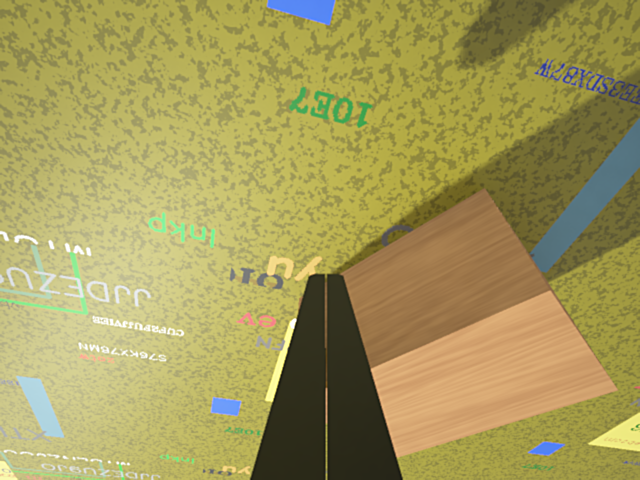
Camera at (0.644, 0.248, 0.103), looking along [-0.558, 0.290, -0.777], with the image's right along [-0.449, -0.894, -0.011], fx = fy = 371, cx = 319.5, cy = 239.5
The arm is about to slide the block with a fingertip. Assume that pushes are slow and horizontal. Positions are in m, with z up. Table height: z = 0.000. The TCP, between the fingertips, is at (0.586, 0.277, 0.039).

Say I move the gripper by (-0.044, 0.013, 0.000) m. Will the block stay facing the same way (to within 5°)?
No.
